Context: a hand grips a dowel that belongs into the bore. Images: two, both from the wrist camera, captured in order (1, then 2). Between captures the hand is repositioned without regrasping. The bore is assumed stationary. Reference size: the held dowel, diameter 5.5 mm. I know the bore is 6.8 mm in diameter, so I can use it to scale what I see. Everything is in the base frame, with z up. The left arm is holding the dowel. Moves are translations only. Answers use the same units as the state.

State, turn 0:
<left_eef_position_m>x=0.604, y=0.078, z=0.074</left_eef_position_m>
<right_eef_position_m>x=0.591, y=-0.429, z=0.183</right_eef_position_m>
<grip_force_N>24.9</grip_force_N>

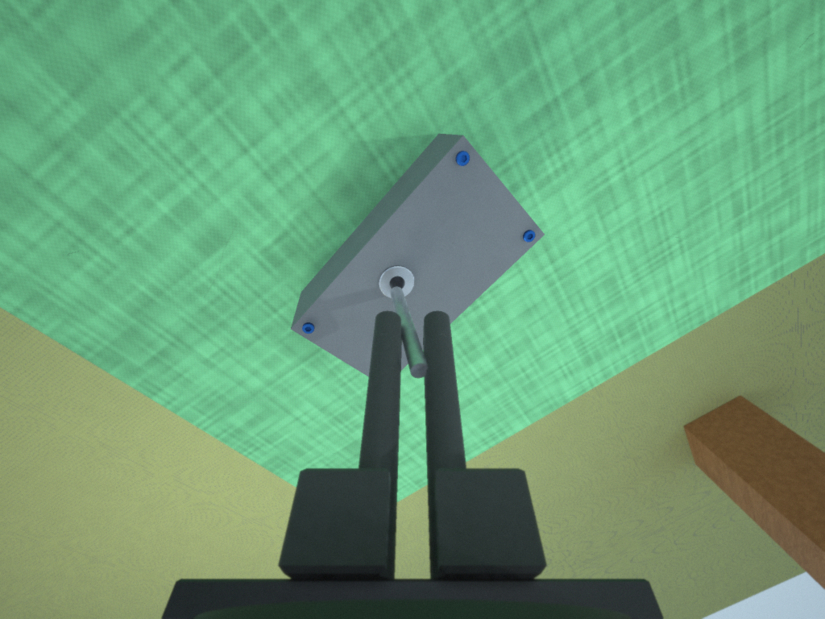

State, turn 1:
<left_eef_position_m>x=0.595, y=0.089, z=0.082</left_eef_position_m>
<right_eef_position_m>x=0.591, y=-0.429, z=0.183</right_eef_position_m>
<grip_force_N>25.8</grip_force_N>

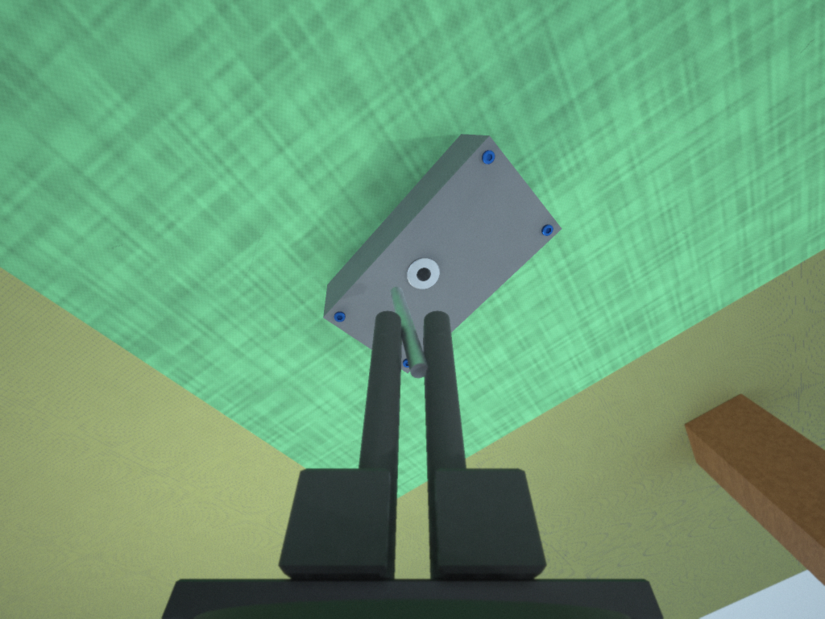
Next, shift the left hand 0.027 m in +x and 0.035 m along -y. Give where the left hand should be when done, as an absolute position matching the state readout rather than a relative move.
x=0.622, y=0.054, z=0.082
